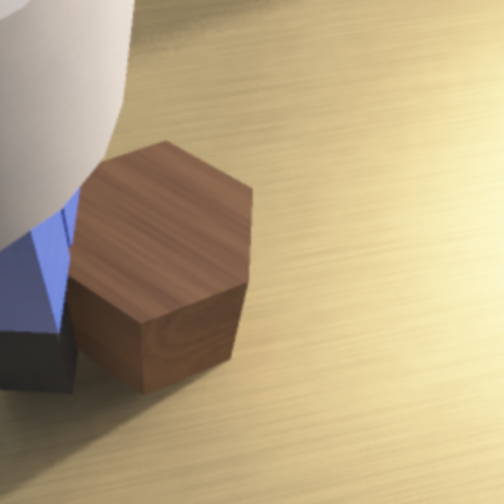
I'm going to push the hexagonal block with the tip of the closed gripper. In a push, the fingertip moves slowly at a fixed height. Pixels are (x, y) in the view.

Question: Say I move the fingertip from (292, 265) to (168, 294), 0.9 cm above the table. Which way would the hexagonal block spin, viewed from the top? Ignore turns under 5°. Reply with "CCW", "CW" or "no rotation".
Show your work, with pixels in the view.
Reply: In the view, it goes mostly left.
The center of mass is at (154, 271). Projected to the push's height, it's at (154, 294).
The push's line passes through the center of mass.
Pushing left, through the center of mass, slides it with almost no turn.
Answer: no rotation
